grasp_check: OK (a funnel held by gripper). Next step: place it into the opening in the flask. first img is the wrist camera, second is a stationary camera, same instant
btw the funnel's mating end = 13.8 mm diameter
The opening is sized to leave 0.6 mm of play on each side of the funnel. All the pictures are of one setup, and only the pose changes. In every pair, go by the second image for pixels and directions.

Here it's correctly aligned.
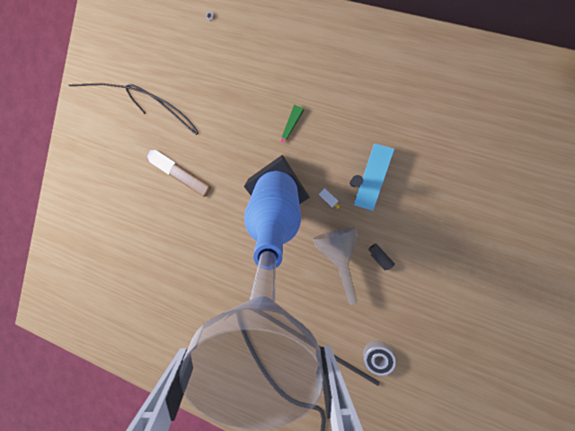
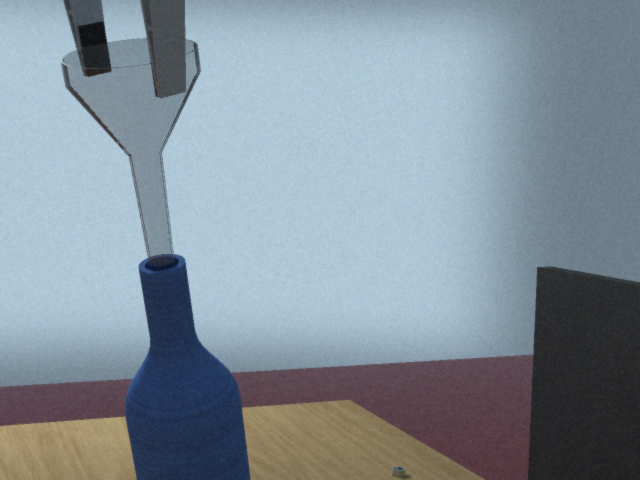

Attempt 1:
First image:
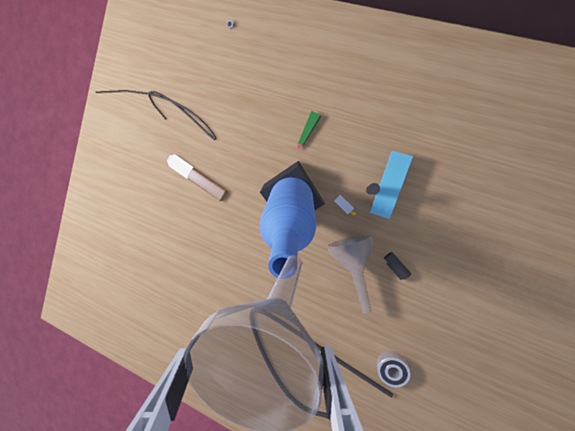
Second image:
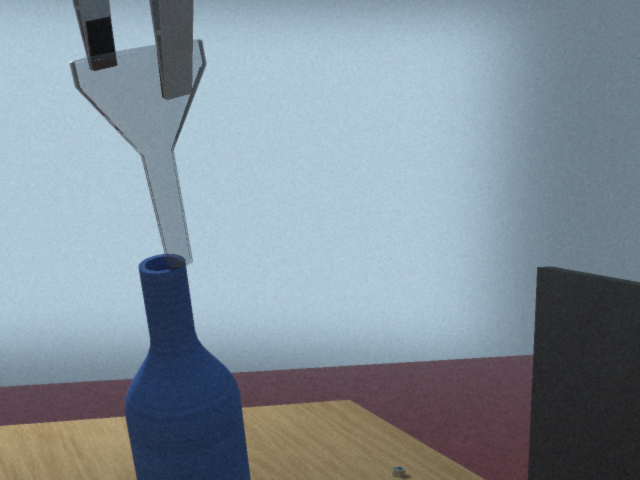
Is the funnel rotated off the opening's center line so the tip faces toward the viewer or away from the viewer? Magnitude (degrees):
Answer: Toward, 8.6°
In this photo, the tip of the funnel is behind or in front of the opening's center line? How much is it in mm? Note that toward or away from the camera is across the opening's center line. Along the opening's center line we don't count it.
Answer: In front, 5.4 mm
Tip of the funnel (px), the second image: (180, 263)
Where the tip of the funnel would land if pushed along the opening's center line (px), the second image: (180, 265)
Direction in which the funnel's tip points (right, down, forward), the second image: [0.16, 0.95, 0.27]
